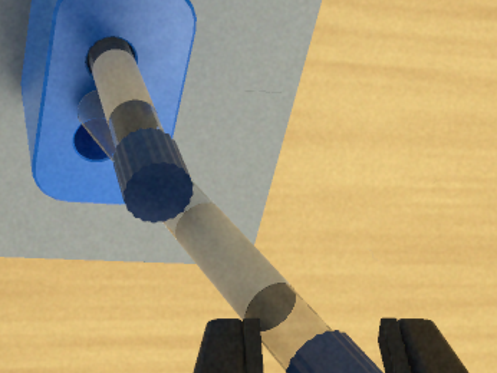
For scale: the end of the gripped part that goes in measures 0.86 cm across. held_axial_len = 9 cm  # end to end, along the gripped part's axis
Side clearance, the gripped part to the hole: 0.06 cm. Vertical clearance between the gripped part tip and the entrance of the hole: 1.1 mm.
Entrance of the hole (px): (97, 140)
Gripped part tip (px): (95, 107)
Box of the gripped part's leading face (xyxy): [77, 90, 113, 124]
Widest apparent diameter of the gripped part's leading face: 38 px
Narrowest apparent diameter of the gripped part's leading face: 31 px
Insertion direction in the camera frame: [-0.23, -0.48, 0.85]
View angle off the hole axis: 29 degrees
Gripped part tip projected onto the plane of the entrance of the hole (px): (95, 105)
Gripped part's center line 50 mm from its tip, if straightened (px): (136, 251)

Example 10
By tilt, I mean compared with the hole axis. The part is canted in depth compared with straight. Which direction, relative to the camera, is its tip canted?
Toward the camera

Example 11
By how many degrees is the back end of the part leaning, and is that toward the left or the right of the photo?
14°, toward the right.

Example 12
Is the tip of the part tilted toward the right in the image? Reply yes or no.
no

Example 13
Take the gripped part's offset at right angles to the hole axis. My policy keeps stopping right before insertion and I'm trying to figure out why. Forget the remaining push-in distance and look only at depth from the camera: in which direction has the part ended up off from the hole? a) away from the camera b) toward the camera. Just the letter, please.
b

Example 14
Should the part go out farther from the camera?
Yes
